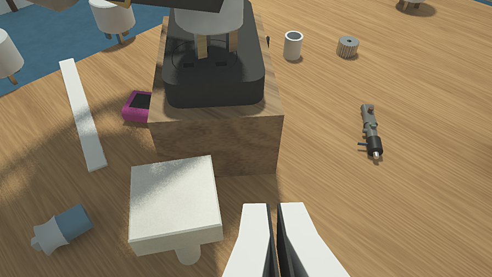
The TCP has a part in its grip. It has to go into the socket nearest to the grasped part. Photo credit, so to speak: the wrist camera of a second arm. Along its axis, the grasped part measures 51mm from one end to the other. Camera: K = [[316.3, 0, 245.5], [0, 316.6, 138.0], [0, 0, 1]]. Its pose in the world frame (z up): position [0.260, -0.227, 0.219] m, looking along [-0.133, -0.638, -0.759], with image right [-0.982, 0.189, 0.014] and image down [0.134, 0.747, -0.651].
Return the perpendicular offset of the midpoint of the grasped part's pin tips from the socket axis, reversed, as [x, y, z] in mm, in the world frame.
[4.1, -3.6, 0.0]
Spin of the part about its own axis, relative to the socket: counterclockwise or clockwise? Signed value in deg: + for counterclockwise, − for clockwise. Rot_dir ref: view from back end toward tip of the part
26
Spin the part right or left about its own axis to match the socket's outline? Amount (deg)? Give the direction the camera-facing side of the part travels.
26° left
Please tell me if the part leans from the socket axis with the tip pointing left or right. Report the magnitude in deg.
3° left
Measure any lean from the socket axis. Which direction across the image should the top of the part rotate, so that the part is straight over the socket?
Left
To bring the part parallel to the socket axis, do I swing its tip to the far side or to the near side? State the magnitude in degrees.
10° to the far side
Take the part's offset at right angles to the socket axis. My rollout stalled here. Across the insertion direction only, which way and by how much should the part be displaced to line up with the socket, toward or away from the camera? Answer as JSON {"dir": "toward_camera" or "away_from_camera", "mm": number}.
{"dir": "away_from_camera", "mm": 3.3}
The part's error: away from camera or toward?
Toward the camera.
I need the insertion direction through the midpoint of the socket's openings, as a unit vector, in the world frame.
[0.00, 0.00, -1.00]
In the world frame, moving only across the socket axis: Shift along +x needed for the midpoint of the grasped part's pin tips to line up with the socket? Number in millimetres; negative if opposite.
4.1
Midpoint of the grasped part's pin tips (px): [210, 48]
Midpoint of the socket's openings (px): [204, 55]
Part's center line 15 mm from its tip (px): [209, 26]
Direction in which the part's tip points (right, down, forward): [-0.03, 0.77, 0.63]
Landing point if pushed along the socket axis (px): [211, 58]
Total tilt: 10°
